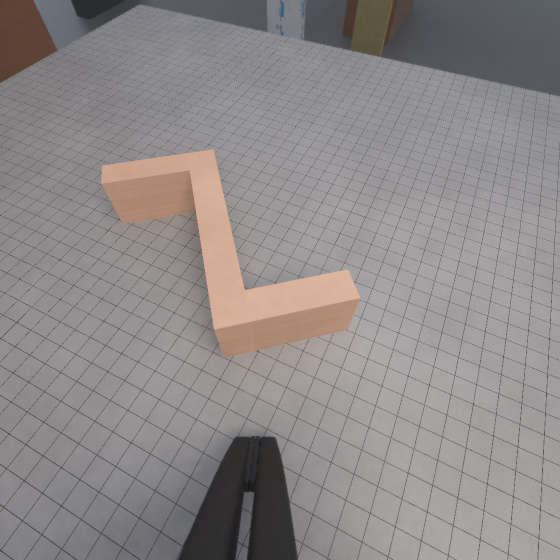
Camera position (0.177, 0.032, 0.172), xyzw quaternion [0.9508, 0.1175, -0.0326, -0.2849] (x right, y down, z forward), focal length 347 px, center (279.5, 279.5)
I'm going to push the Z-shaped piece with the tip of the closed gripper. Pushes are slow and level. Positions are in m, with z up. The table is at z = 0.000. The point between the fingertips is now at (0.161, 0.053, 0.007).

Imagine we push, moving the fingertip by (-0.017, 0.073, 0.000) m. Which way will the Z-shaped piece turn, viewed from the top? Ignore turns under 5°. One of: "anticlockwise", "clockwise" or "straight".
anticlockwise

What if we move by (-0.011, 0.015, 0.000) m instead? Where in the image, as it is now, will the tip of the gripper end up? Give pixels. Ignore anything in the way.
(242, 400)
